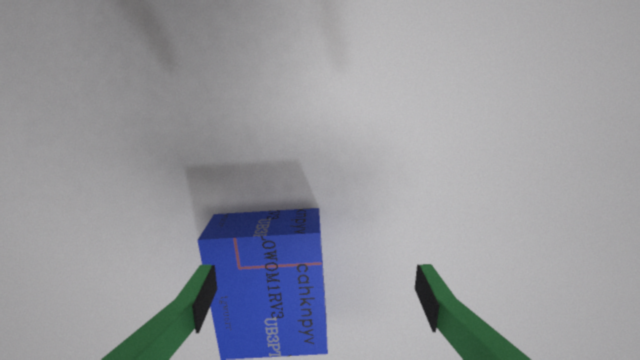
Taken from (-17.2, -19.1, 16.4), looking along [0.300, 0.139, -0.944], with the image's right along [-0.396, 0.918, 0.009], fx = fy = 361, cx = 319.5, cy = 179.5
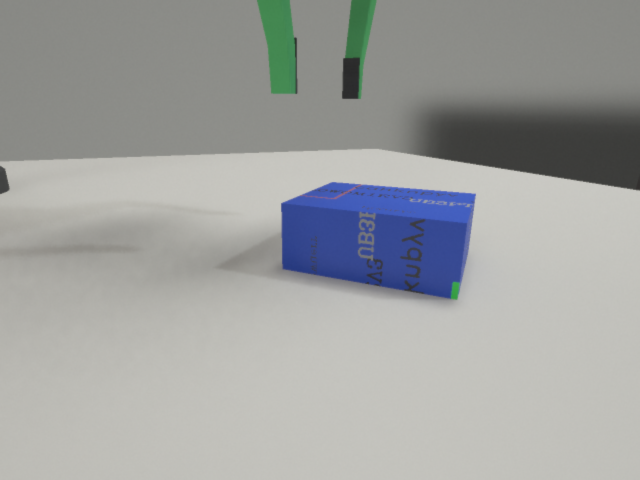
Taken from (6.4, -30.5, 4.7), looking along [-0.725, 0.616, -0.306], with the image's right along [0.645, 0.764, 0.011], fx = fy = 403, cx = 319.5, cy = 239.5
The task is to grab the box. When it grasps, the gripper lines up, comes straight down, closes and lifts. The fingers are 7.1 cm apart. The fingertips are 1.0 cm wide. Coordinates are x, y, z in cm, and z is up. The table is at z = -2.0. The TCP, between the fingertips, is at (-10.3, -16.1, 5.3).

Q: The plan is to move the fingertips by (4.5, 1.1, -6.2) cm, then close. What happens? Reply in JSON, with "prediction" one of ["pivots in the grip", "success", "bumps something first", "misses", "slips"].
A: {"prediction": "bumps something first"}

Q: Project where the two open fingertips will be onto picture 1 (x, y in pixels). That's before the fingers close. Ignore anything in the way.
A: (239, 282) and (366, 282)

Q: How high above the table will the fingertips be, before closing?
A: 1.2 cm

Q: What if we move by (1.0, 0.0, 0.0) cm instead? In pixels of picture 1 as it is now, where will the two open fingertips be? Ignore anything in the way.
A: (207, 299) and (402, 298)

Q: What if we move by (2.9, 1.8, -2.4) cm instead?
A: (247, 311) and (405, 310)
